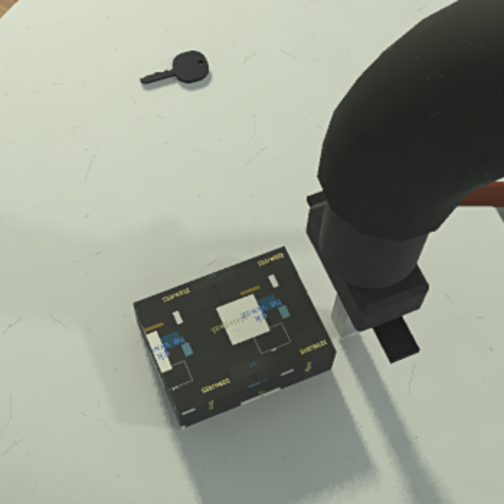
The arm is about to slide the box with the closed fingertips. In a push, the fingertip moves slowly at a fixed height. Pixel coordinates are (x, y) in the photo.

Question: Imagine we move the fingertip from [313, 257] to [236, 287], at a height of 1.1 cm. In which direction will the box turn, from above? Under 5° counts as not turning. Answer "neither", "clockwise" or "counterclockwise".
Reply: counterclockwise
